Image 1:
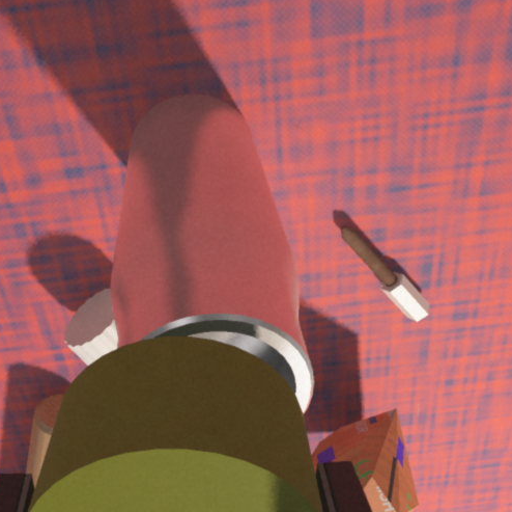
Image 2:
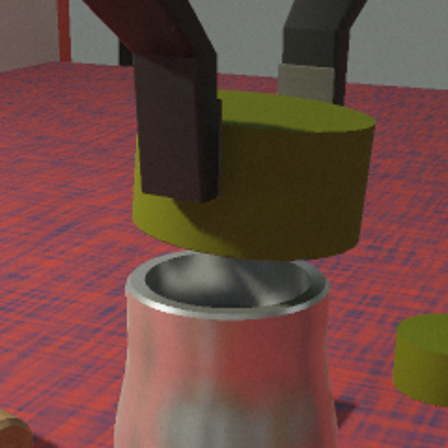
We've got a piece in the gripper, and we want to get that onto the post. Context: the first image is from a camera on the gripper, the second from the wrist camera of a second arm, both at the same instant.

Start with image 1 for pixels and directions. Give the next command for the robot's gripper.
Tilt the piece's rear end 3 degrees right and 3 degrees farther from the camera, pivoting on its leading end. Shift the piece 6.5 mm right. Then slide it straight on.
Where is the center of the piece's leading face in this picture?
[181, 434]
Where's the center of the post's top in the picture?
[214, 395]
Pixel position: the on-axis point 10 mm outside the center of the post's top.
[218, 439]
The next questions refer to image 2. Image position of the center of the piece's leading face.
[245, 225]
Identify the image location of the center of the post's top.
[228, 277]
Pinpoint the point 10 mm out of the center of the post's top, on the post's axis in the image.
[228, 227]
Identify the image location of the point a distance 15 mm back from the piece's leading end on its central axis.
[253, 148]
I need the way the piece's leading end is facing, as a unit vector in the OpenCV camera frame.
[-0.09, 0.94, 0.34]
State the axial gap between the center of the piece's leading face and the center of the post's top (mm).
8.6
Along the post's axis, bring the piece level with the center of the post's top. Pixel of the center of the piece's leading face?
[245, 268]
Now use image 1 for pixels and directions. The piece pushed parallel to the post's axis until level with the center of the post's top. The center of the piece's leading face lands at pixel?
[180, 396]
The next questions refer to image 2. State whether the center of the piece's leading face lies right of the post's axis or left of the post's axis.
Right
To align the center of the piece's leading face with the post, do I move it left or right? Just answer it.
Left
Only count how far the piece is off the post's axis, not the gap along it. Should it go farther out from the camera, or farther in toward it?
Farther in toward the camera, 5.6 mm.
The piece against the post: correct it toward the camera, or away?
toward the camera
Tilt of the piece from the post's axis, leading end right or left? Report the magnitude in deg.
4 degrees left
